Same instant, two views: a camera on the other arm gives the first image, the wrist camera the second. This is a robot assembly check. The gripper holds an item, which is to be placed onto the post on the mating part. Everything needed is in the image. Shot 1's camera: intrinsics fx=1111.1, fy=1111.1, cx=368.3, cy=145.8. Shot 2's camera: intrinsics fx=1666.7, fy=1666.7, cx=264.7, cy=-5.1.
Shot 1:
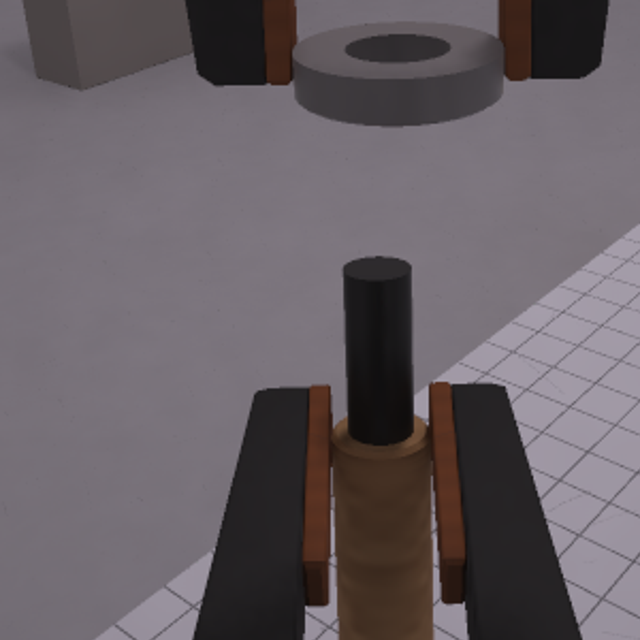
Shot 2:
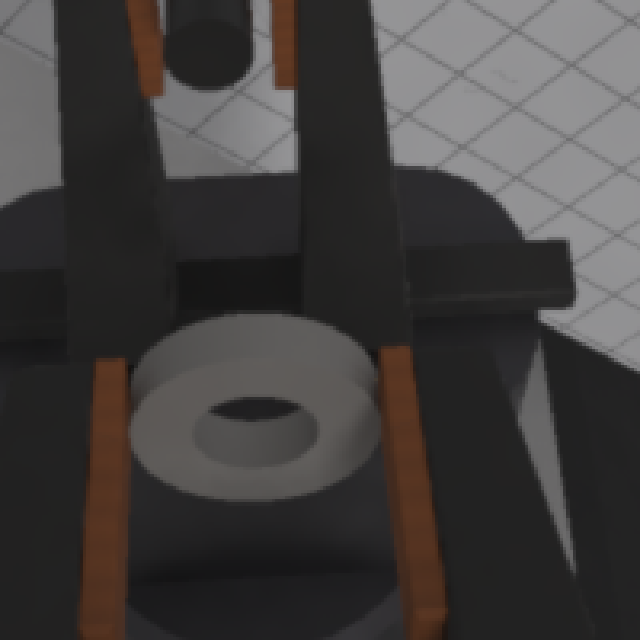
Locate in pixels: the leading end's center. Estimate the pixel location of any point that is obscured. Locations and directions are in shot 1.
(398, 92)
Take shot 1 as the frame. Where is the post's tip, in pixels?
(377, 268)
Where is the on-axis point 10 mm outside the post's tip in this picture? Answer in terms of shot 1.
(375, 183)
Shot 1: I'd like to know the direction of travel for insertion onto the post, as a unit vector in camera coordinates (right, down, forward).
[0.02, 0.97, 0.24]
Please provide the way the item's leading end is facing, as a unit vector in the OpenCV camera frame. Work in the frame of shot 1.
[0.03, 0.94, 0.35]
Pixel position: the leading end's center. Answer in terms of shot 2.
(254, 386)
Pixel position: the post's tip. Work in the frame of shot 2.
(208, 55)
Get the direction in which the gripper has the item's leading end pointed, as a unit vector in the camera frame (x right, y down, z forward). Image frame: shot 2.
[-0.04, -0.67, 0.74]
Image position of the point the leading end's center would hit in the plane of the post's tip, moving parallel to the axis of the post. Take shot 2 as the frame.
(245, 190)
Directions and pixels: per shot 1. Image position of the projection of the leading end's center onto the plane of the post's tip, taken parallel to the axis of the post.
(402, 322)
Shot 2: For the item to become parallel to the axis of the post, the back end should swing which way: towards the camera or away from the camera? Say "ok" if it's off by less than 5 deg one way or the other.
Towards
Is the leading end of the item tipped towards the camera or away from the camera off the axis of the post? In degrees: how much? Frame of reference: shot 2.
Towards, 7 deg
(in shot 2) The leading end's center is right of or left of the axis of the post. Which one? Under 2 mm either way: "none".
Right
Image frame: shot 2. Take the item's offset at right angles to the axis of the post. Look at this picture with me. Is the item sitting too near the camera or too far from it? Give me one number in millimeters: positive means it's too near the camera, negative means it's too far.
-15.7 mm
